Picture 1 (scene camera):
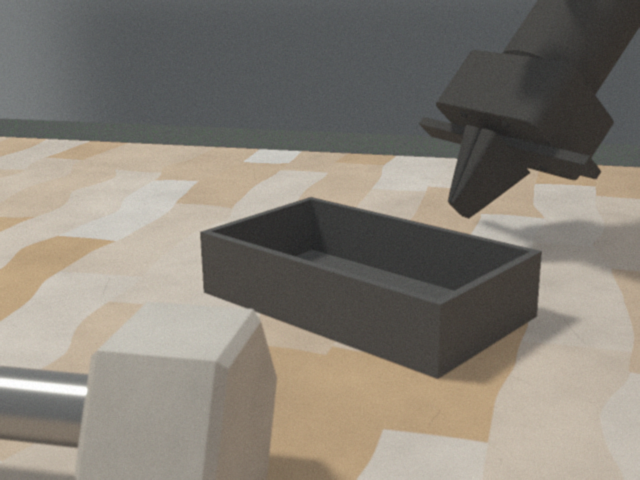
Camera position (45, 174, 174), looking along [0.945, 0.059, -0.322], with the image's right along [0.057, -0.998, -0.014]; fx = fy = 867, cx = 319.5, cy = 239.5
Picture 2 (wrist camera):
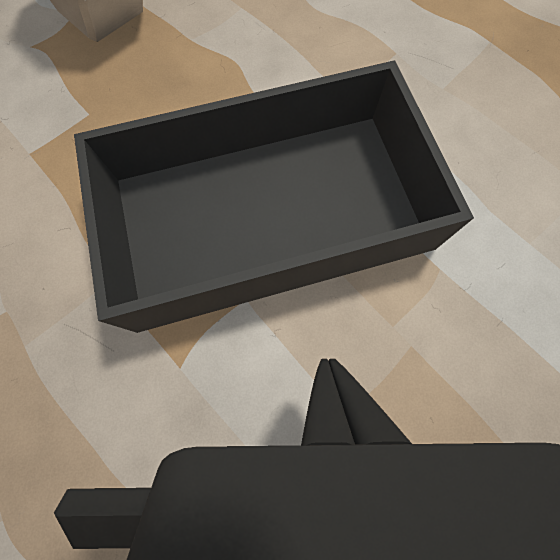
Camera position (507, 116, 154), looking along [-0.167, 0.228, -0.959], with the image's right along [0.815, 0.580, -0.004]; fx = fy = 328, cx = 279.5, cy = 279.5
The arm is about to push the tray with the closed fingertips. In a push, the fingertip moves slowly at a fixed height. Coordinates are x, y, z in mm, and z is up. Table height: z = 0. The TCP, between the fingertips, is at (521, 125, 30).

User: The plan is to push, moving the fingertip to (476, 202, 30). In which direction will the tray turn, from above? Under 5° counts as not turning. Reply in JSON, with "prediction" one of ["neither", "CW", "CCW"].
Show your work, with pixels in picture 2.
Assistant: The push goes from (326, 376) to (336, 165).
In picture 2, it goes mostly up.
The center of mass is at (267, 201). Projected to the push's height, it's at (265, 180).
The push's line passes right of the center of mass.
Pushing up, right of the center of mass, turns it counterclockwise.
Answer: {"prediction": "CCW"}

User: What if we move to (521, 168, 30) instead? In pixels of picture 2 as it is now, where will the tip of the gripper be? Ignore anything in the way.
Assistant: (387, 282)

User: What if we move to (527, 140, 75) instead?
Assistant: (409, 341)

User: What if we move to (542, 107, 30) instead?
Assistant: (350, 458)
